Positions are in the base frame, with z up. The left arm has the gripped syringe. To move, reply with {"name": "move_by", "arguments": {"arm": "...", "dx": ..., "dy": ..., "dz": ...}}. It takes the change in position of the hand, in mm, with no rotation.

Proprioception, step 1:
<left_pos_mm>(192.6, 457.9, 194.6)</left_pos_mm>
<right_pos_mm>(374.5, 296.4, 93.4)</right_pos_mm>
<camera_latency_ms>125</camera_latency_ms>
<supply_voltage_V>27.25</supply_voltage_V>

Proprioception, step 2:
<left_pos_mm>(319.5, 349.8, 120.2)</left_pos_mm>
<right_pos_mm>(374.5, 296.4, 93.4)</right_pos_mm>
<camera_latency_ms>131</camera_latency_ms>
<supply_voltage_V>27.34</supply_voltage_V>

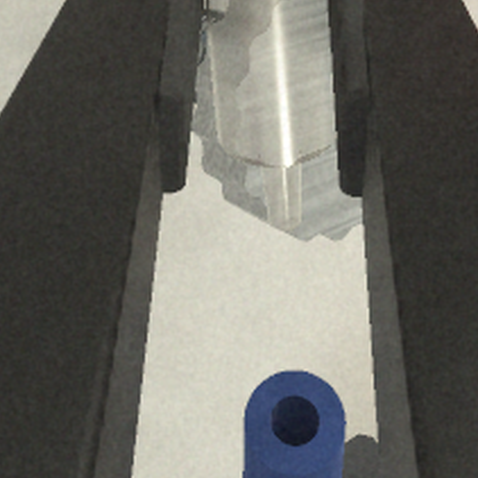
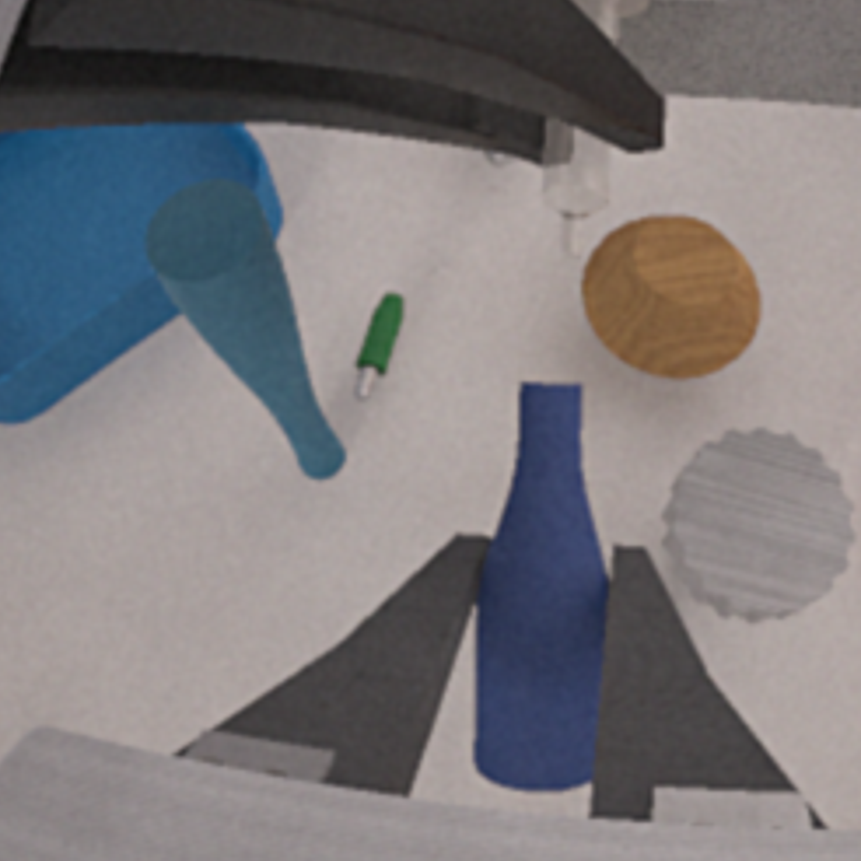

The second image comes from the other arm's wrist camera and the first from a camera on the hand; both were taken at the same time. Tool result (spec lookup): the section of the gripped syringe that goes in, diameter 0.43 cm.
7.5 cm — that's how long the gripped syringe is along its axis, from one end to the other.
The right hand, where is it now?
(374.5, 296.4, 93.4)
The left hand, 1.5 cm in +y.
{"name": "move_by", "arguments": {"arm": "left", "dx": 0.0, "dy": 15.0, "dz": 0.0}}
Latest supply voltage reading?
27.34 V
